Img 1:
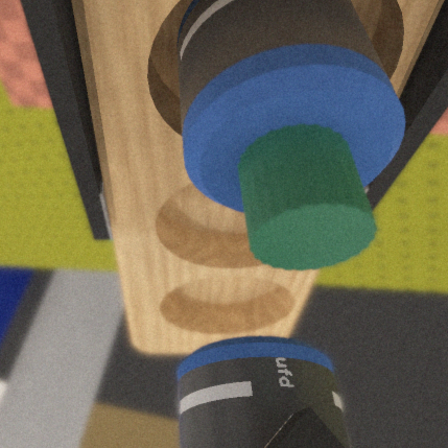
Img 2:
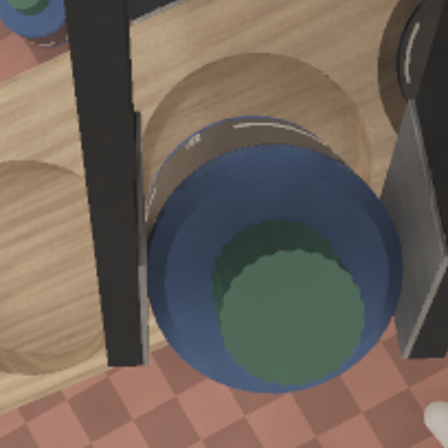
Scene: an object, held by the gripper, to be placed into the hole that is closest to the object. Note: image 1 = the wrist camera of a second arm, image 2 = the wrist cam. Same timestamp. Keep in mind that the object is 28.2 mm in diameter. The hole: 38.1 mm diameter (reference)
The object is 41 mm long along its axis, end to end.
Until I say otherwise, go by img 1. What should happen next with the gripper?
It's lined up and straight, so slide it straight in.
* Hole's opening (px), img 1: (241, 225)
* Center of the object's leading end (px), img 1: (251, 360)
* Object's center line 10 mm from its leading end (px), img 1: (258, 417)
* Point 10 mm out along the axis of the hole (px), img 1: (247, 265)
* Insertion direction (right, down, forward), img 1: [0.02, -0.77, 0.63]
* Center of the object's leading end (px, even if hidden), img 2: (248, 216)
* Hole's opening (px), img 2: (253, 170)
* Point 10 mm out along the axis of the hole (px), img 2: (260, 183)
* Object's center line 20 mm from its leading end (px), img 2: (266, 257)
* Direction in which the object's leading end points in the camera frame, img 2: [0.05, -0.25, 0.97]
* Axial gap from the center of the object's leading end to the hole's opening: 29 mm
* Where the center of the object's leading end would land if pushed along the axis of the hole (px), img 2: (231, 173)
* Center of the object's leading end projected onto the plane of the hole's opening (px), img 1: (234, 234)
